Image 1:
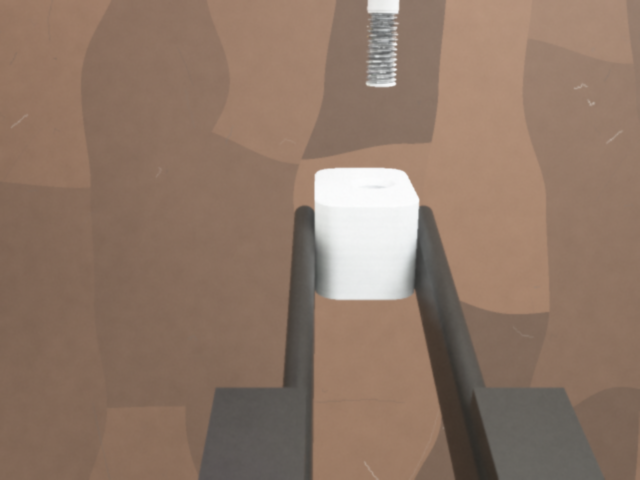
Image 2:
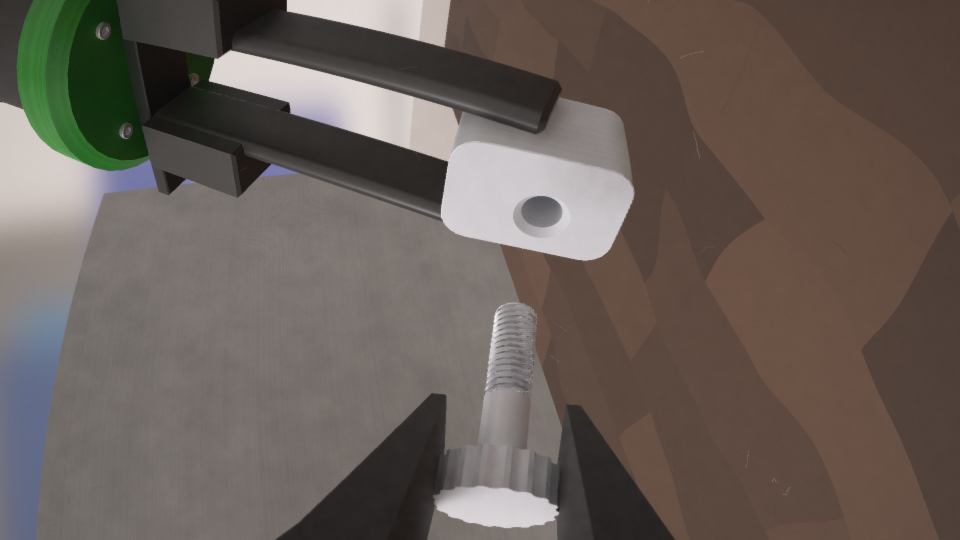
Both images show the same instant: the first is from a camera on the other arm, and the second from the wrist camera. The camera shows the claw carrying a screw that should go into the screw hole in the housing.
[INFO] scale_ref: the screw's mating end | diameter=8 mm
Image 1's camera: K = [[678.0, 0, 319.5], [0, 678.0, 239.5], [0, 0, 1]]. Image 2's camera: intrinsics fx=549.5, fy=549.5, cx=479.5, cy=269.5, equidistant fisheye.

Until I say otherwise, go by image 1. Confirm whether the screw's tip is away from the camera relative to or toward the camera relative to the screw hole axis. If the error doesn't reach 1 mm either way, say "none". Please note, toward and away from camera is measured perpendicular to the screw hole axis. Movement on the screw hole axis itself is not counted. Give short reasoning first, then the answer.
Image 1: tip at (380, 84), screw hole at (372, 183)
Image 2: tip at (516, 315), screw hole at (541, 217)
Let g be the gap along the axis, d the offset away from image 1's camera, and s the offset to the right in image 1
s ≈ 1.4 mm
In image 1 it looks 25.7 mm out along the axis: 0.97 g + 0.25 d = 25.7
In image 2 it looks -3.6 mm across the axis (right is positive): 0.96 d - 0.28 s = -3.6
Solving: g = 27.4 mm, d = -3.3 mm
=> Toward
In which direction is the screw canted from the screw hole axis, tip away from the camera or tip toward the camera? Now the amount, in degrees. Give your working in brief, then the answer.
If it were straight, the screw would be seen about 84° from end-on
It's seen about 84° from end-on
Its back end leans 84 - 84 = 0°
=> 0°
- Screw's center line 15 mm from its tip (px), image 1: (382, 24)
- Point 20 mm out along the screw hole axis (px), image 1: (374, 111)
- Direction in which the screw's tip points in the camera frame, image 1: [0.00, 0.94, 0.33]
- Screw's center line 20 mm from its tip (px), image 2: (506, 409)
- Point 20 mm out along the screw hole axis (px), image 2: (537, 285)
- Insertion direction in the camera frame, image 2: [0.12, -0.72, 0.68]
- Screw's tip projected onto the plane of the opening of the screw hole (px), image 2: (525, 217)
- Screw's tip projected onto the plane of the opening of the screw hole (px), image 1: (377, 186)
